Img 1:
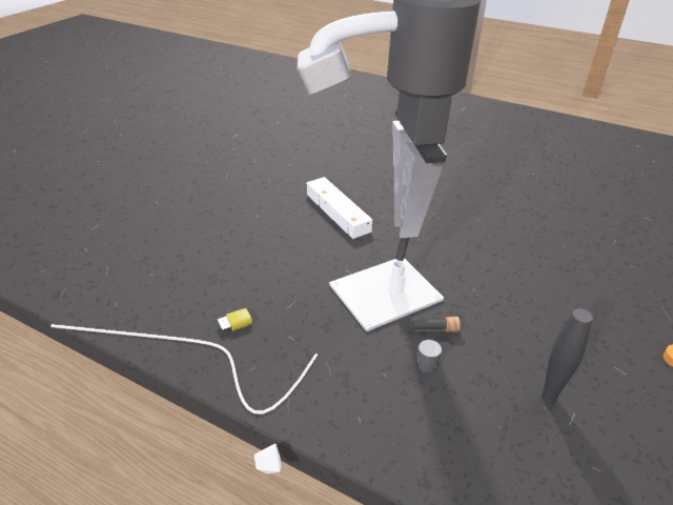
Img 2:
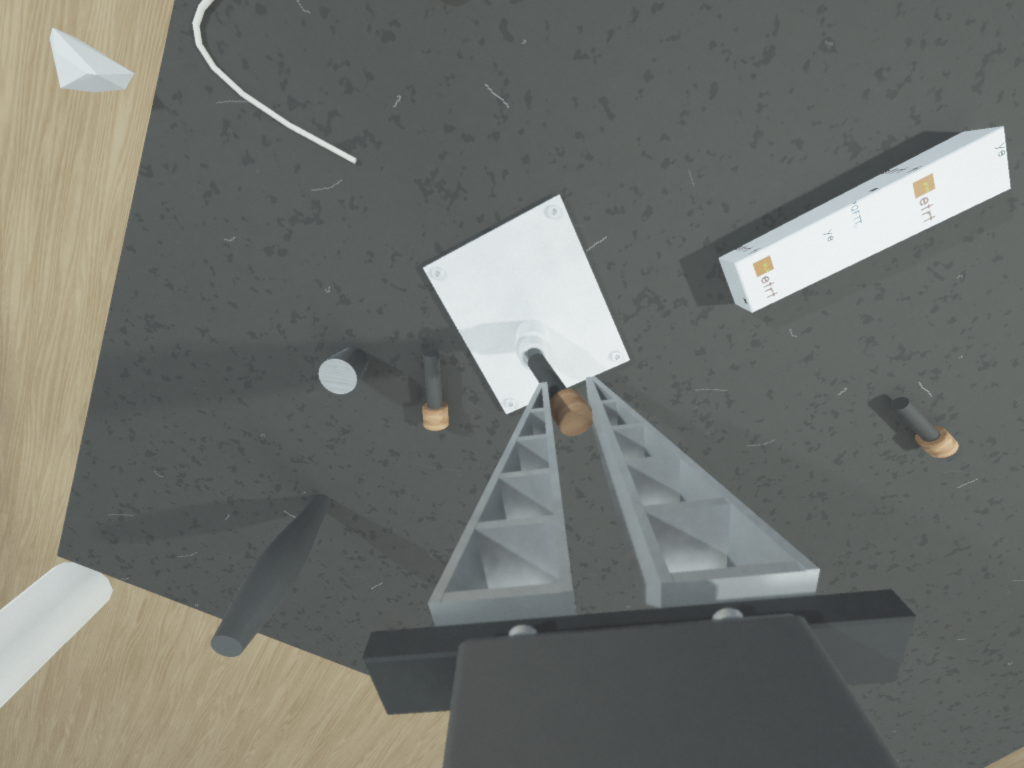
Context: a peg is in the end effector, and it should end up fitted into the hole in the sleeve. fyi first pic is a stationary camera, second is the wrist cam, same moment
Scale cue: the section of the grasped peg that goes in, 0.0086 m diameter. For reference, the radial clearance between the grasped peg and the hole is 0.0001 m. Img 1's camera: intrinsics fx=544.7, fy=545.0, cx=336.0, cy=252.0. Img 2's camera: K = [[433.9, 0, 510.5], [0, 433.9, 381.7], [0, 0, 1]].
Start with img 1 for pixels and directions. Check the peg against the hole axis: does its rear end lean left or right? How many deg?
right, 8°
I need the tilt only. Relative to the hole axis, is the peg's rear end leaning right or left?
right
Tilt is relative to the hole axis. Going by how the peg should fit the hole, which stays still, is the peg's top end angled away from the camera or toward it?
The top end is angled 22 degrees away from the camera.
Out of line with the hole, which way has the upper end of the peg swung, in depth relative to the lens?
Away from the lens
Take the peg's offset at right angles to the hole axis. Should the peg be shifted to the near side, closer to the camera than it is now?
Yes
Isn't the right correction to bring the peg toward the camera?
Yes
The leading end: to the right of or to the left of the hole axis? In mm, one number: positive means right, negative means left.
0.1
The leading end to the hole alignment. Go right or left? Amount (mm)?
left, 0.1 mm
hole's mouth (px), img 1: (398, 263)
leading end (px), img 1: (399, 259)
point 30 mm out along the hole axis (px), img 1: (401, 239)
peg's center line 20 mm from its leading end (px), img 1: (404, 240)
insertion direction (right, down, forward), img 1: [-0.01, 0.78, 0.62]
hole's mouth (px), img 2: (533, 357)
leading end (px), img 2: (536, 361)
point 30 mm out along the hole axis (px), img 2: (535, 383)
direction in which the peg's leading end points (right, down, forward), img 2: [-0.31, -0.56, 0.77]
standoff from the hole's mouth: 4.4 mm
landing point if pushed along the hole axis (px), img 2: (536, 358)
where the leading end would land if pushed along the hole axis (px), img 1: (399, 262)
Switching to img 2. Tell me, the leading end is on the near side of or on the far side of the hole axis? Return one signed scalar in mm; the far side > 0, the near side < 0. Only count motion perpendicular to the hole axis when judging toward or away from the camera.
0.4
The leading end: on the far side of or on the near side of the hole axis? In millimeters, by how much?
far side, 0.4 mm
